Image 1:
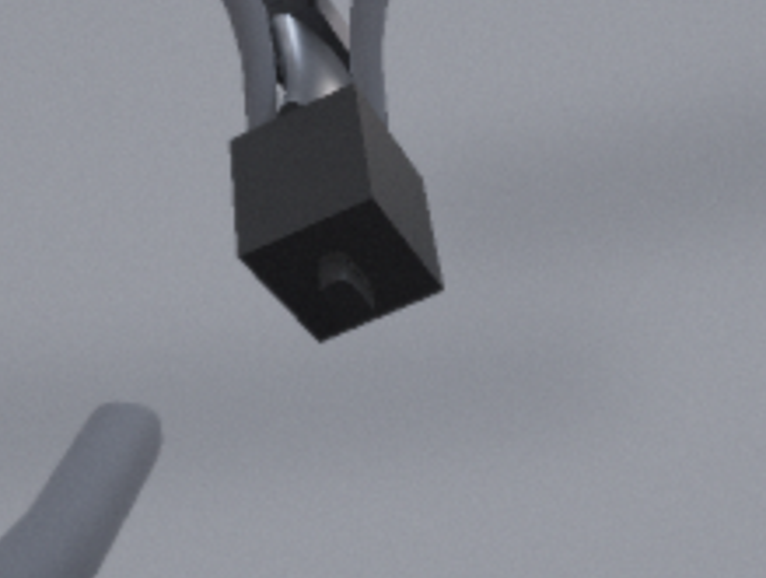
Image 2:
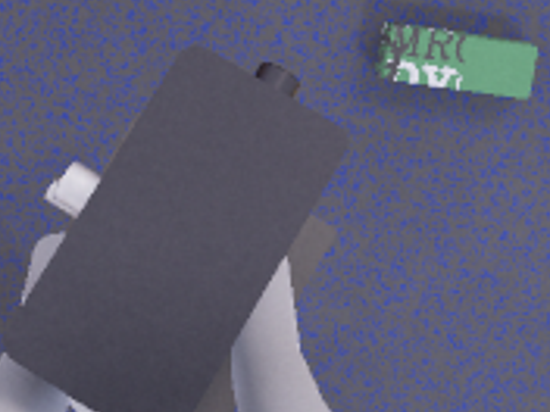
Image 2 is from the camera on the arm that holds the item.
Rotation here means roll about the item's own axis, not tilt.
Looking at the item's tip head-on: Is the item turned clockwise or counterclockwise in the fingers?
Counterclockwise

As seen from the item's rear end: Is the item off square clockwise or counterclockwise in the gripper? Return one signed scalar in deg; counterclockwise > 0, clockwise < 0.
-28

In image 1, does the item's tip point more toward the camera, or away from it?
Toward

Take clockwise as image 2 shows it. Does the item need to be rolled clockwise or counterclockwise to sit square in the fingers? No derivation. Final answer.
Counterclockwise

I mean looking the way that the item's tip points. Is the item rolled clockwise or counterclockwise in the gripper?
Clockwise
